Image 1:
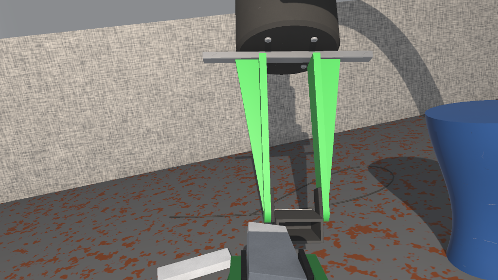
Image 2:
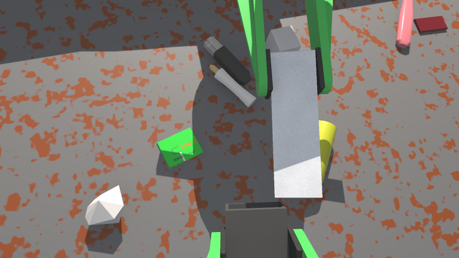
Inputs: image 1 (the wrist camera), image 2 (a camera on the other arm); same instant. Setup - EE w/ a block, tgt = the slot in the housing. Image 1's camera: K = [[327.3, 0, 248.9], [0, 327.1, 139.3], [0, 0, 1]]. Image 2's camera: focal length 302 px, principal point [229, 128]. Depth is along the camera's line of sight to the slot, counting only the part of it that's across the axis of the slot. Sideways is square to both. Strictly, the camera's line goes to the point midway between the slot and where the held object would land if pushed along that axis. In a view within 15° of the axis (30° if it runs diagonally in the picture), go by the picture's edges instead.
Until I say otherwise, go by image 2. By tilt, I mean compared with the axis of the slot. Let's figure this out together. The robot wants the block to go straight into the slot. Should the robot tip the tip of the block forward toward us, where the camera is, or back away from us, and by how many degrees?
Back away from us, 3 degrees.
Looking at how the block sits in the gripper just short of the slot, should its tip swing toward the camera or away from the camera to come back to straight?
Its tip should swing 3° away from the camera.
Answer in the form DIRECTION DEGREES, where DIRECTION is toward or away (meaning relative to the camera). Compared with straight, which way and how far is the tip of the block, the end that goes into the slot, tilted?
toward 3
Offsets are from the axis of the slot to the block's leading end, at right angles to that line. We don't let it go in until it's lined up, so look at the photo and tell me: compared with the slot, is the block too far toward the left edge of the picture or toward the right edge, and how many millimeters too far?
Toward the right edge, 22.5 mm
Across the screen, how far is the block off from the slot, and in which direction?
22.5 mm to the right
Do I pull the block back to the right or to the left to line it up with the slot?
left
